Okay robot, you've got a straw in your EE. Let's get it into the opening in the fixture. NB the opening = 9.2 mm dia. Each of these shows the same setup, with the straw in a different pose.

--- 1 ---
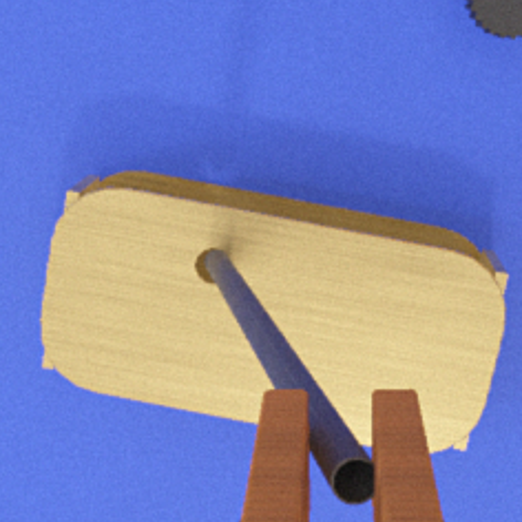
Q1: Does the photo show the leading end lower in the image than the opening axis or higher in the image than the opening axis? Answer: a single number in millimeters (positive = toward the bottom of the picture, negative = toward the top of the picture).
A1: -1.4
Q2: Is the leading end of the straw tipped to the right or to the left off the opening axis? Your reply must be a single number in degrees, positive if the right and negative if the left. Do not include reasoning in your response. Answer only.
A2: -11
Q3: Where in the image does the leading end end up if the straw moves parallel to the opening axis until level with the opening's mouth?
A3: (217, 260)
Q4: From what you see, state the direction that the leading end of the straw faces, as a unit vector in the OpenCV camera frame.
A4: [-0.10, -0.20, 0.97]

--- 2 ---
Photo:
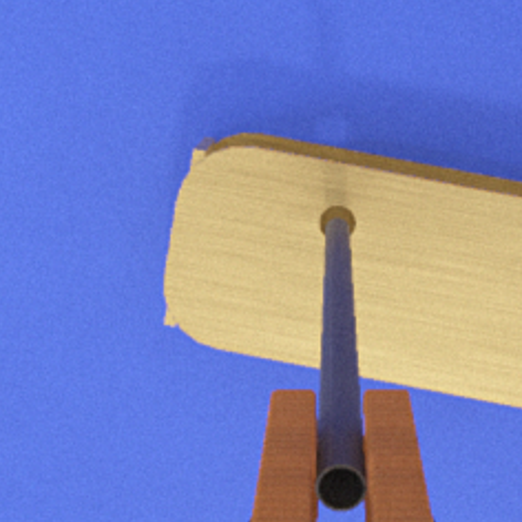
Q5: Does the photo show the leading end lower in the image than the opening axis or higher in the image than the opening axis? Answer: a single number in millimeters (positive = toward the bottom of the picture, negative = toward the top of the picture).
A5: 0.0
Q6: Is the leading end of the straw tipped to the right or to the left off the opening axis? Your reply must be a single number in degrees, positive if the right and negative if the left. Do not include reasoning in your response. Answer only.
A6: 0
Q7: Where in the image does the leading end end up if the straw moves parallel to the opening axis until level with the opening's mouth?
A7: (337, 223)
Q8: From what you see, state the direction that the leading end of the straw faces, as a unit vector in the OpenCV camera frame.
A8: [0.09, -0.26, 0.96]
